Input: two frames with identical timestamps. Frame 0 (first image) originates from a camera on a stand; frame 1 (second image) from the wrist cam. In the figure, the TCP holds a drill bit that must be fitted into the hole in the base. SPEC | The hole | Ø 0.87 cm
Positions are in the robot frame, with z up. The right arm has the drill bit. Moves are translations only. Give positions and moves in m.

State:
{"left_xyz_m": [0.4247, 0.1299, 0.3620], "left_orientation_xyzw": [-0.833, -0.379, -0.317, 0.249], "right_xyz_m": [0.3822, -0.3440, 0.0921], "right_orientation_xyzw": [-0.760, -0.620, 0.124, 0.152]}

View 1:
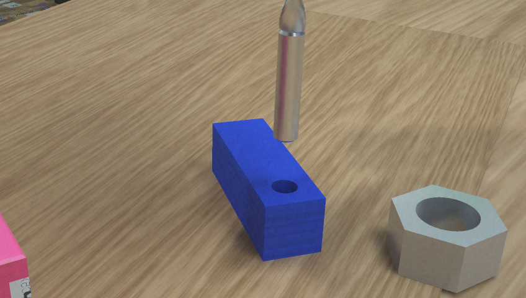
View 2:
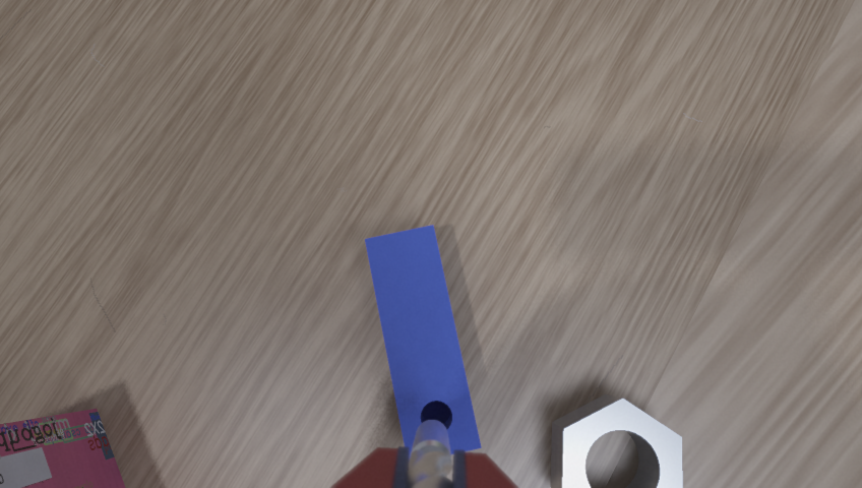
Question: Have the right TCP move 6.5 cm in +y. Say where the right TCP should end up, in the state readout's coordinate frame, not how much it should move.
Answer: [0.3822, -0.2790, 0.0921]
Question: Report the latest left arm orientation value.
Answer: [-0.833, -0.379, -0.317, 0.249]
